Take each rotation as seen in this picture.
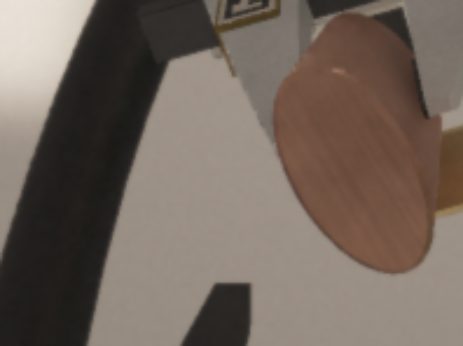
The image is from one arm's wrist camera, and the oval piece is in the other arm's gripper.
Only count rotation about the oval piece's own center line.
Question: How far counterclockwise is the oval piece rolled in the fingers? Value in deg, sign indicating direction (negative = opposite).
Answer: 17.4
